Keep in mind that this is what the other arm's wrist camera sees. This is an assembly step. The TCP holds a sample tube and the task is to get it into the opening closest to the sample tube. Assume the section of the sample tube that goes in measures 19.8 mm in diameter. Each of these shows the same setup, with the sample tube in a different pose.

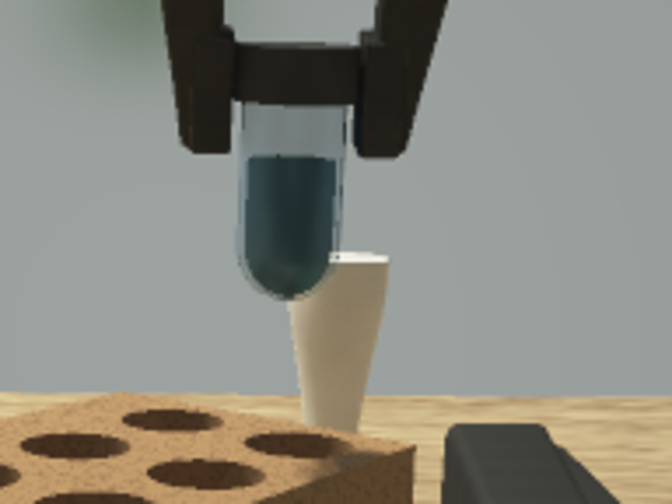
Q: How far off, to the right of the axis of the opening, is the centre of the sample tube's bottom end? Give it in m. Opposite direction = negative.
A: -0.0037

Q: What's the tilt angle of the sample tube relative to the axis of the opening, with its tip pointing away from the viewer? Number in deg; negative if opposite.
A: +4

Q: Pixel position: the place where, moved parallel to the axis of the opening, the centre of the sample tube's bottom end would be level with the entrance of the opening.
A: (279, 444)

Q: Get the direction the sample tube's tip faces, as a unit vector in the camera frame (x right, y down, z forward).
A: [-0.03, 0.97, 0.24]

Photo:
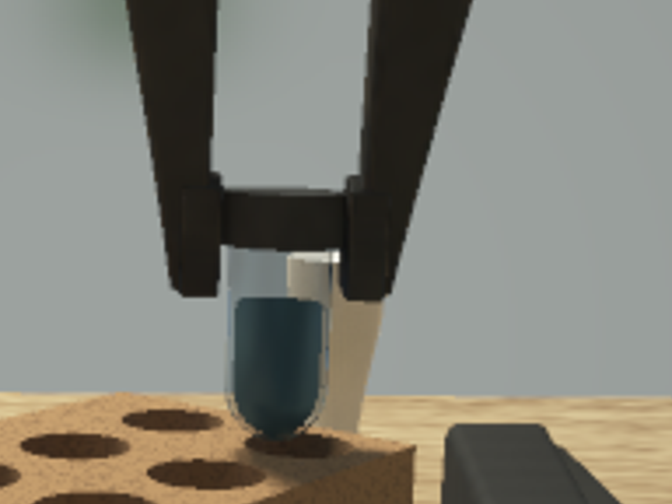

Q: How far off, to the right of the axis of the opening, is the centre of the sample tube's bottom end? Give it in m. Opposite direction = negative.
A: -0.0049

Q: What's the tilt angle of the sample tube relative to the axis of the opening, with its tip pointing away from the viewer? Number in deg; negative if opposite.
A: 0

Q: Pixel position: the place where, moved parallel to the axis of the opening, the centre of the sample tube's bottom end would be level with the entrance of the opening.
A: (273, 445)

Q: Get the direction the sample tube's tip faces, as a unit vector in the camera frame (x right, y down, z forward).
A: [-0.03, 0.99, 0.16]

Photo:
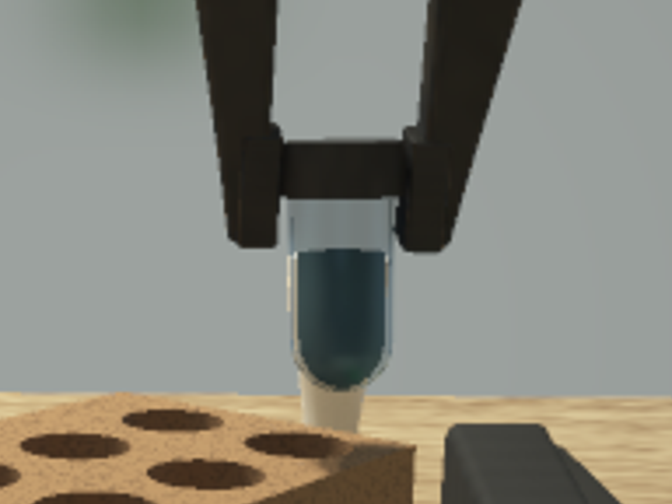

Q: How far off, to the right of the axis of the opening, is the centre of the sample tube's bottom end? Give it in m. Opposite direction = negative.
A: +0.0078

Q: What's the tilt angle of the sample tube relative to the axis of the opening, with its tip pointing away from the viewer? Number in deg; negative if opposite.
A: 0

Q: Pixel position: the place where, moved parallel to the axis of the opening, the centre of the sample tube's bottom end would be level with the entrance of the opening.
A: (338, 445)

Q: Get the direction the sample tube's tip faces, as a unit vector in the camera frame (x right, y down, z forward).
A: [0.02, 0.99, 0.16]

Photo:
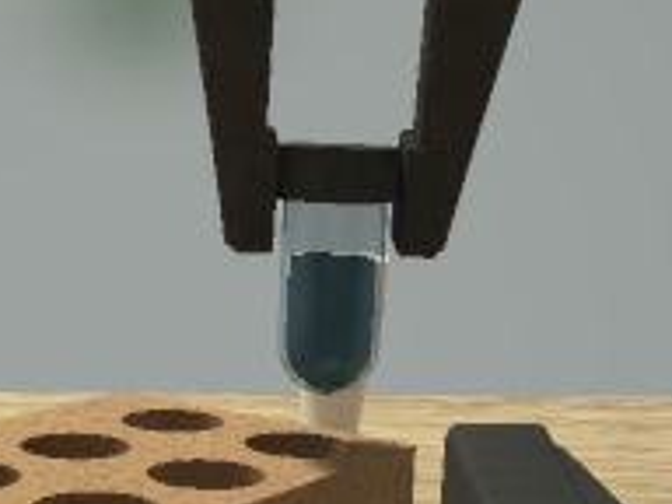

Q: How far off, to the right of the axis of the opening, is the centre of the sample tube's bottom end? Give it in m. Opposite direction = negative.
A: +0.0049

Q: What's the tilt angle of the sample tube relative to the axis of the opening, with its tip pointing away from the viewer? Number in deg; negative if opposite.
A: 0

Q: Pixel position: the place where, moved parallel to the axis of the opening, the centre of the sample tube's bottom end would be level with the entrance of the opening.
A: (323, 444)

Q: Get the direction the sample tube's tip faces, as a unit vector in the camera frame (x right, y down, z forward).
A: [-0.03, 0.99, 0.16]

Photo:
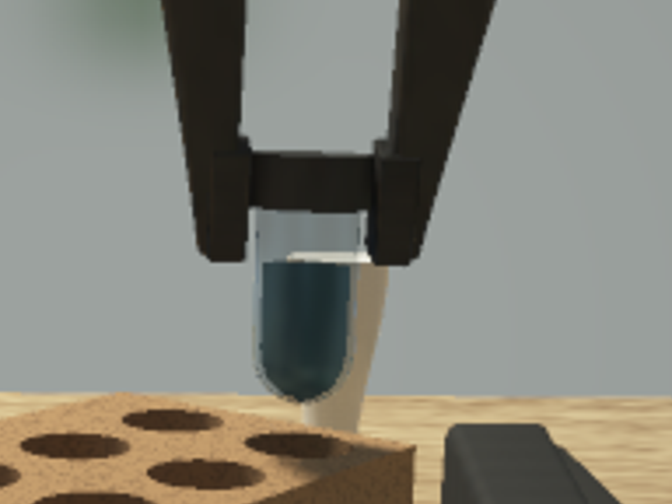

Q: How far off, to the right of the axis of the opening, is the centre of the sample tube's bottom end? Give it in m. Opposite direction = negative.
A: 0.0000

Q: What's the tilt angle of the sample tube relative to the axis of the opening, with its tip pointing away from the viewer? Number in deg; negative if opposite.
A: 0

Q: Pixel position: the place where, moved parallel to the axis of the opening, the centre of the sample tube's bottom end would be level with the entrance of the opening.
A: (298, 444)

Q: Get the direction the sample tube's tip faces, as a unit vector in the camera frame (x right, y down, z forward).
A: [-0.03, 0.99, 0.16]

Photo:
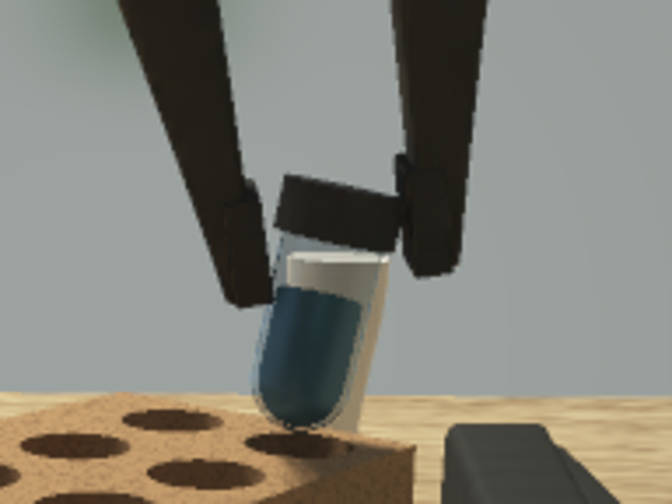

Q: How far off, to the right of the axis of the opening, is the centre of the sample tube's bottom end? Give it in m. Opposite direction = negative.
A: -0.0019

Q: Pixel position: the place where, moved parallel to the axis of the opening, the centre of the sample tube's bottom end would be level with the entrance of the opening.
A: (289, 444)

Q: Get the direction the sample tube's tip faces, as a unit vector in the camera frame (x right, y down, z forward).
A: [-0.21, 0.97, 0.16]
